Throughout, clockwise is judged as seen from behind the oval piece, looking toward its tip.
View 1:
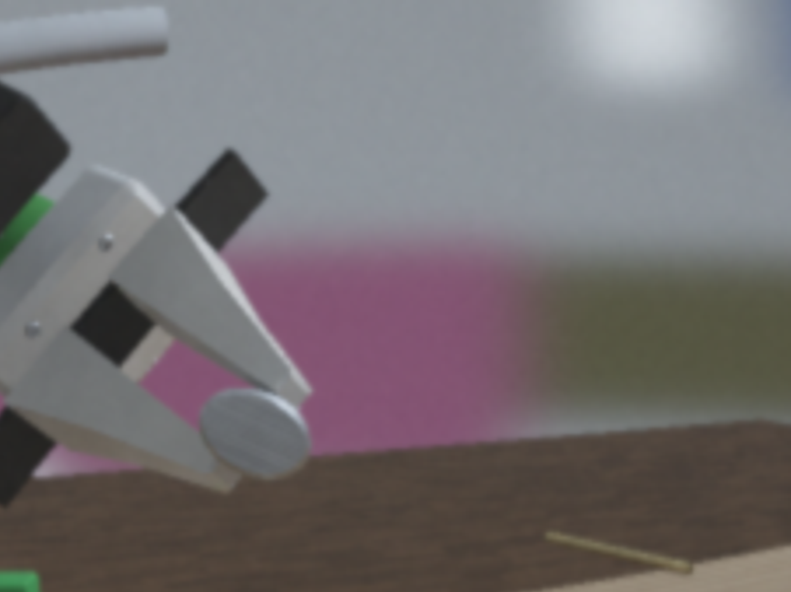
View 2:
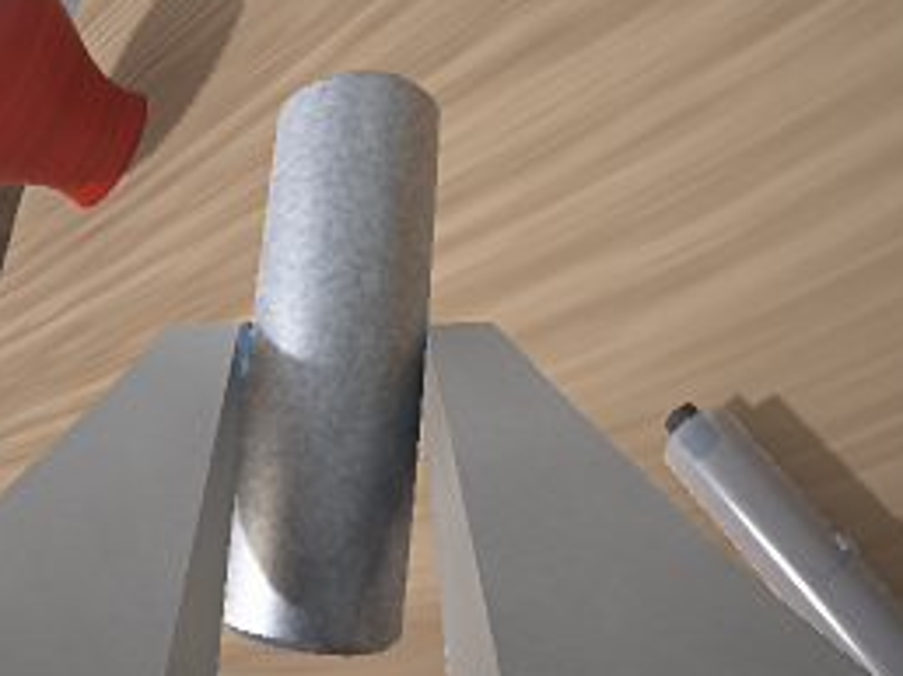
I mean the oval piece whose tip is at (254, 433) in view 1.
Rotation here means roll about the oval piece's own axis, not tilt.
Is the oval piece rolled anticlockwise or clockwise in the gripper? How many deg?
Clockwise, 15°
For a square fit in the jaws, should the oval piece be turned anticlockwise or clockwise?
Anticlockwise
